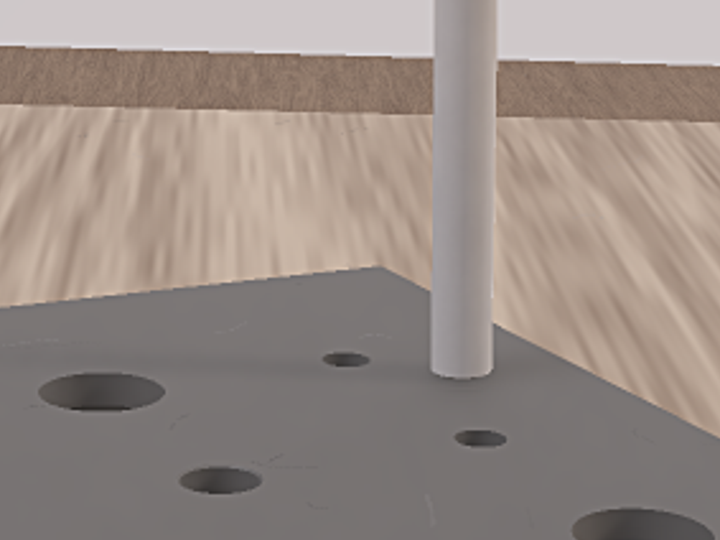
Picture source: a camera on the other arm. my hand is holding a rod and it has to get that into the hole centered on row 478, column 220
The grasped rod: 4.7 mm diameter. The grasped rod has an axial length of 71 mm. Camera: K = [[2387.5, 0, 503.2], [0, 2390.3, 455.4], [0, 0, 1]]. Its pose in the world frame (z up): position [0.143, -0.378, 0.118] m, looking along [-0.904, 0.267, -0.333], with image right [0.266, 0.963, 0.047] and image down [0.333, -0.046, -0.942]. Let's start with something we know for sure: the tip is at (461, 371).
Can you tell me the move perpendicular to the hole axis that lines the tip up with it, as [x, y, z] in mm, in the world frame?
[20.5, -22.0, 0.0]
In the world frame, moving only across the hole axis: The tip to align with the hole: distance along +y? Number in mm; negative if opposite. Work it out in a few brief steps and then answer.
Move right ≈ -17.1 mm, along [0.22, 0.98, 0.00]
Move to the far side ≈ -24.8 mm, along [-0.98, 0.22, 0.00]
y: -17.1 × 0.98 + -24.8 × 0.22 = -22.2 mm
Final answer: -22.2
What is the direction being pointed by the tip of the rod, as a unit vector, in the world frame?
[0.01, 0.03, -1.00]
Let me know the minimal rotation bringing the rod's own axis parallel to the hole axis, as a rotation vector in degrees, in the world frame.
[-2, 1, 0]
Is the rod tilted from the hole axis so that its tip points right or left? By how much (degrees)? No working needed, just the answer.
2° right
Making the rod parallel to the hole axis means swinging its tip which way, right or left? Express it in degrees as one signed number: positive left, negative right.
2
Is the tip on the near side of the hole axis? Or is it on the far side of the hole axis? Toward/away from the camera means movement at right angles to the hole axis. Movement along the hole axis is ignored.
far side
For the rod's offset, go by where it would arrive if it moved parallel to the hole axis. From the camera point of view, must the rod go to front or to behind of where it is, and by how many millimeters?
To front, 24.8 mm
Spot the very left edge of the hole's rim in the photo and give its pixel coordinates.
(179, 477)
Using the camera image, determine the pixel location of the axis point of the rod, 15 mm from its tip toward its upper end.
(463, 181)
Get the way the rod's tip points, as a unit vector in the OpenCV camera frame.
[-0.02, 0.94, 0.33]
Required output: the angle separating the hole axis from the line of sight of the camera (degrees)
70
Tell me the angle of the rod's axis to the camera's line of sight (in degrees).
73
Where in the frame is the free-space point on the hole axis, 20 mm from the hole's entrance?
(222, 186)
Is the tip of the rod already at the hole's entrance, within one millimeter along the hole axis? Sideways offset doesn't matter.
yes
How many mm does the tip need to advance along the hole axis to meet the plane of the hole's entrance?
0.2 mm
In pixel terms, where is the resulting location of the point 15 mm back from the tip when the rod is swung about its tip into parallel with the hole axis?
(469, 181)
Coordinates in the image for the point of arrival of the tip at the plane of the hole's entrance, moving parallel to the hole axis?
(461, 374)
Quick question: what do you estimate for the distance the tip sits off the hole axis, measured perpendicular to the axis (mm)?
30.1
